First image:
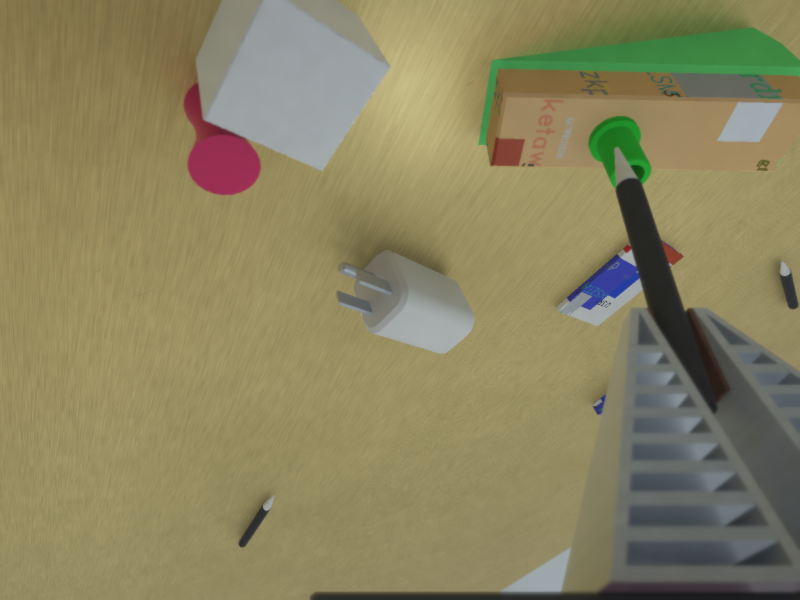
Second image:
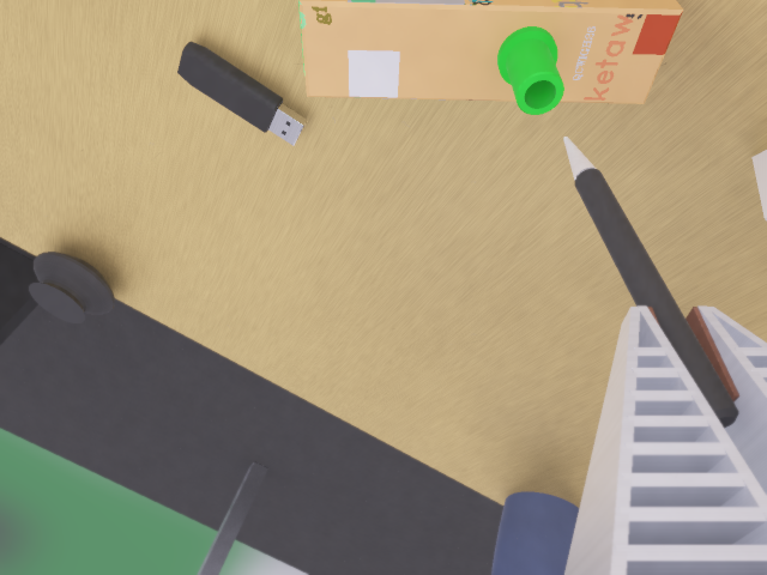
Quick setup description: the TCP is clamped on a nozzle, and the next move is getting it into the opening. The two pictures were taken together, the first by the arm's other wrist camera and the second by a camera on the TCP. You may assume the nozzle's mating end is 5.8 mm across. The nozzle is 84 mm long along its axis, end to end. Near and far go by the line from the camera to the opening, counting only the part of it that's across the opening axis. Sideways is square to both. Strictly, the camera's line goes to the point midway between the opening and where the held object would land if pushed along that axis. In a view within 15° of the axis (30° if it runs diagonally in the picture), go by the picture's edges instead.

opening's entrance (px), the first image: [631, 175]
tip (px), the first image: [616, 148]
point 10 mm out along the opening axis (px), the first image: [641, 196]
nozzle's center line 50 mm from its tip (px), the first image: [656, 278]
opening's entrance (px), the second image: [540, 94]
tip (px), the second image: [565, 138]
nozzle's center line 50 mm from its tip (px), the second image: [640, 275]
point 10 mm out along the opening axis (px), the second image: [547, 116]
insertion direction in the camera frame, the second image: [0.00, -0.76, 0.65]
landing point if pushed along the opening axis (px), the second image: [563, 132]
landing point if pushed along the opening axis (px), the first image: [614, 144]
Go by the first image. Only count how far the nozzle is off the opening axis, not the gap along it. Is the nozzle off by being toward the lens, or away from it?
Toward the lens, 13.9 mm.
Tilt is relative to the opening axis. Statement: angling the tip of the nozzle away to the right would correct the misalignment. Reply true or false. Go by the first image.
false
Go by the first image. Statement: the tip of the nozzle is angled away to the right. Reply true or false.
true
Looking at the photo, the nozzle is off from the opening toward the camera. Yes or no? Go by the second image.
No
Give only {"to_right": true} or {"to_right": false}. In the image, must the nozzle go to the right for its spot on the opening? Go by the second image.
{"to_right": false}
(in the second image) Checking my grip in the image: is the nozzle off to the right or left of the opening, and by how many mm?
Right, 2.2 mm
